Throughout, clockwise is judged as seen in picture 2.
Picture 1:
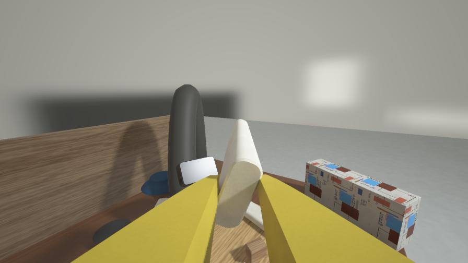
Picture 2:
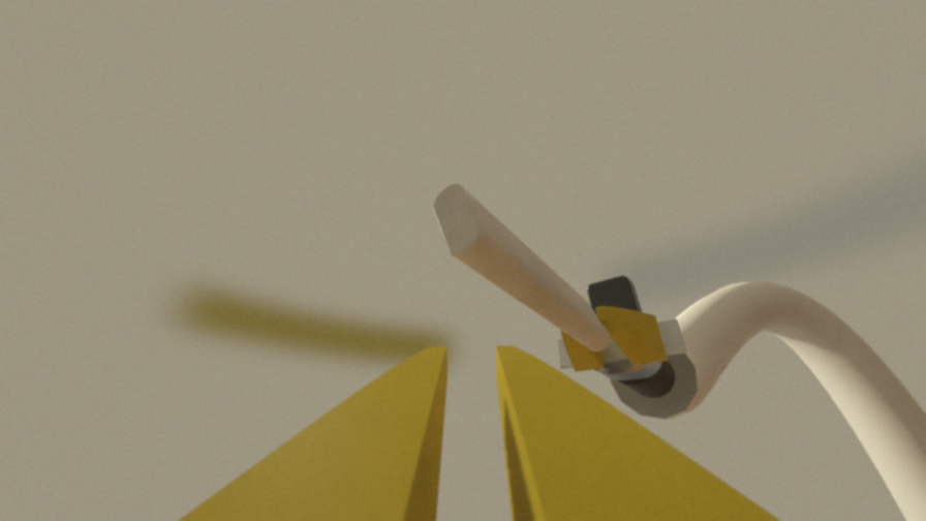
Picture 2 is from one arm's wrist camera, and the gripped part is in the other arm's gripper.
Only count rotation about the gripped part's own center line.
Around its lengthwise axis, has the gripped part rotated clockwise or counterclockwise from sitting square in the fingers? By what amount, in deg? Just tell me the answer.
counterclockwise, 23°
